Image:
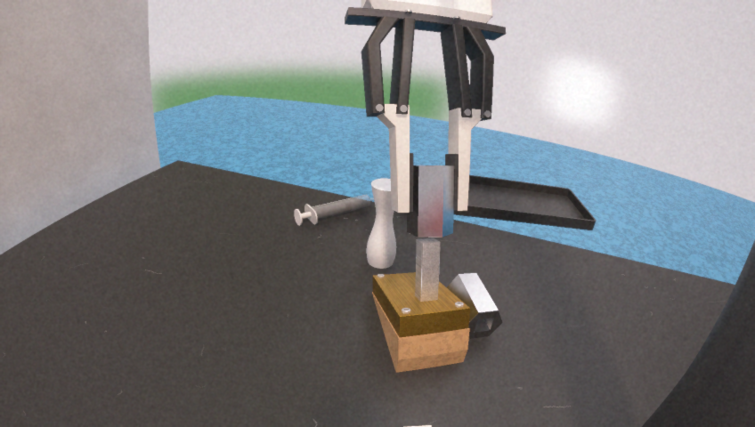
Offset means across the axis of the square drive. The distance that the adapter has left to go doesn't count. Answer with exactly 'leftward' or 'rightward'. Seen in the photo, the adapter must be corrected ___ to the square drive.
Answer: leftward
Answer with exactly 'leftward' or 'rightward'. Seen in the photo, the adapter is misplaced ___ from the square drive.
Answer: rightward
